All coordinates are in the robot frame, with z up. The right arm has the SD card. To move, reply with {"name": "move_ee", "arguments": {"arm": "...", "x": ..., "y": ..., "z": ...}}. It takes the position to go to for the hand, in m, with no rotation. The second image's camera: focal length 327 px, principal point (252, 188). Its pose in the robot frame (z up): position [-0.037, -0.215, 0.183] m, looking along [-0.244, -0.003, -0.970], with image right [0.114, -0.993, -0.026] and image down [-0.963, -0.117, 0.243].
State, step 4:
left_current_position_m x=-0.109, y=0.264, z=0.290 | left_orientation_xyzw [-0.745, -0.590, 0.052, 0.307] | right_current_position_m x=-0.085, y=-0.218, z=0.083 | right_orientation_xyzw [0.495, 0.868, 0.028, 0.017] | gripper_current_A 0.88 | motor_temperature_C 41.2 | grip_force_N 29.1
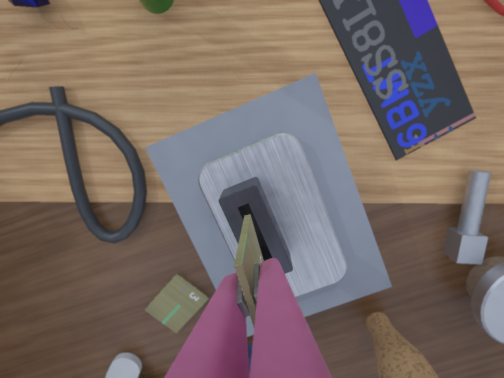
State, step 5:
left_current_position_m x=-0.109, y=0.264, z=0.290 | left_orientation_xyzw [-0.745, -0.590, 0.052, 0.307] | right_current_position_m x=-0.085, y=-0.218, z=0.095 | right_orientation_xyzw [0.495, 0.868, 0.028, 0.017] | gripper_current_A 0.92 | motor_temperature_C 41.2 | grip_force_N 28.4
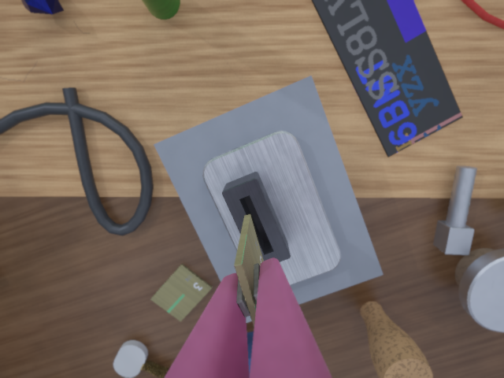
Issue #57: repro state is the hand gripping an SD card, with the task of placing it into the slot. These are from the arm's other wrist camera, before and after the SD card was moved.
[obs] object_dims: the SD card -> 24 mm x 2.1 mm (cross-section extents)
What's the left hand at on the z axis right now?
0.290 m
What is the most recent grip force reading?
28.4 N
